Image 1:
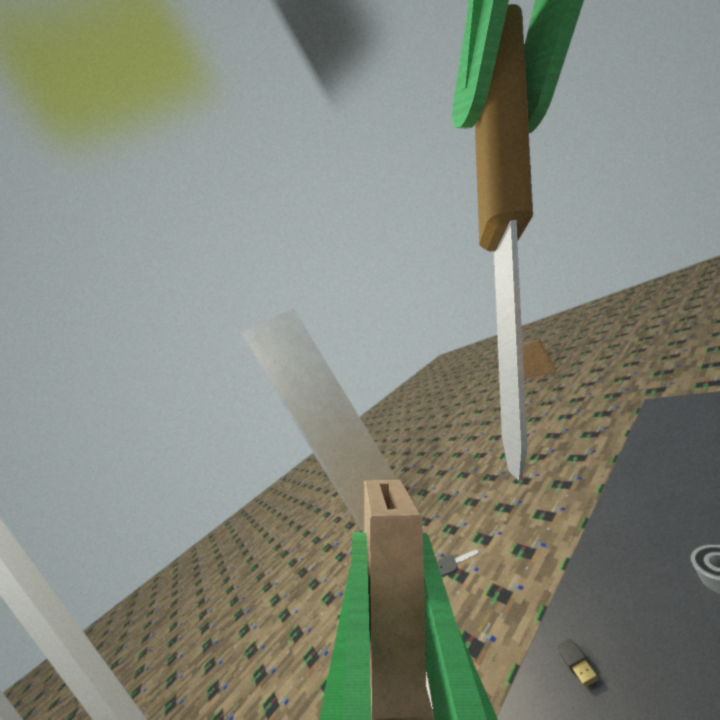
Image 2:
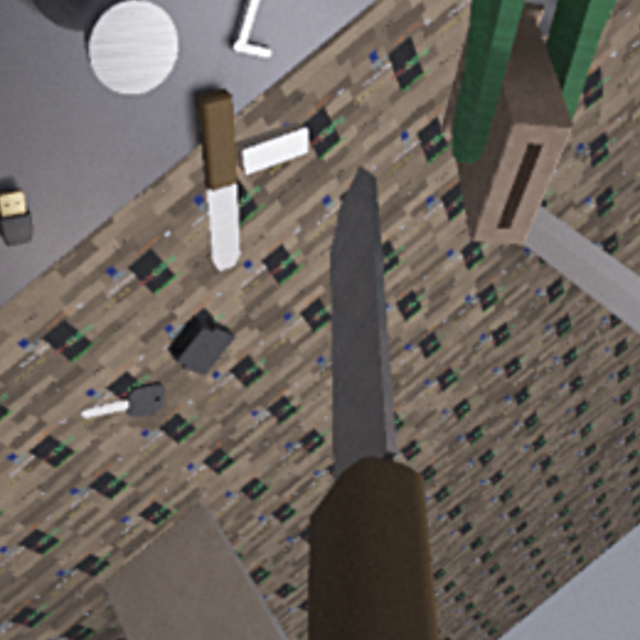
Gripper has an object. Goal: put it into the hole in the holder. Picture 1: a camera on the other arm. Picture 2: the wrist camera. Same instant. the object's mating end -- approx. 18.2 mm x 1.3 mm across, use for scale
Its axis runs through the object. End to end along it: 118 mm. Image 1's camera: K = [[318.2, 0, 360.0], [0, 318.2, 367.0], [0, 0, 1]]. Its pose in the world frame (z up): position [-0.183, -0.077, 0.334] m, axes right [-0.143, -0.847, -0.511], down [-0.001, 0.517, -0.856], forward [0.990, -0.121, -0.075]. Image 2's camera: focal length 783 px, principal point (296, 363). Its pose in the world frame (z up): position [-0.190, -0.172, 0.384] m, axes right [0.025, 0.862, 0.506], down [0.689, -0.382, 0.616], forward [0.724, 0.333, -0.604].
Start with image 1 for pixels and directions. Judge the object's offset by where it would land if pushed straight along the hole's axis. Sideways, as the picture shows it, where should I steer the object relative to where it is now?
Further left

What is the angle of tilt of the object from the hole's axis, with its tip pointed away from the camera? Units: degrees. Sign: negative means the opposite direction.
0

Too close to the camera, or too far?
Too far.

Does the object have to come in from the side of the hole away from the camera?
Yes

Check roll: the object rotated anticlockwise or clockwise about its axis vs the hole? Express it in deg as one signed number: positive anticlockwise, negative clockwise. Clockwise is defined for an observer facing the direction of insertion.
-13

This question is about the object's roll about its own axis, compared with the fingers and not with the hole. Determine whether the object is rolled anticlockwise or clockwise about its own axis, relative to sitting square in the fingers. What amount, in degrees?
19° clockwise

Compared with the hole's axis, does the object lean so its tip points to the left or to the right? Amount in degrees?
0°
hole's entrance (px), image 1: (388, 494)
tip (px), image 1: (514, 475)
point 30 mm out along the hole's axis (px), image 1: (386, 372)
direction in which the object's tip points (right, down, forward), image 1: [0.01, 1.00, -0.08]
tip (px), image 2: (350, 187)
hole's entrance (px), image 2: (518, 188)
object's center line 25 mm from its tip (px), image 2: (355, 288)
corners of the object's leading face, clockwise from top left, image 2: (359, 165), (362, 166), (342, 207), (339, 206)
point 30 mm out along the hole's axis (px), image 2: (549, 309)
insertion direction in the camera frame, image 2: [0.01, -0.78, 0.62]
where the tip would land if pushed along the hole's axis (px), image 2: (350, 171)
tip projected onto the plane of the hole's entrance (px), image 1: (515, 493)

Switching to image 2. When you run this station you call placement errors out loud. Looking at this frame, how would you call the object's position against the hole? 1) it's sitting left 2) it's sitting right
1
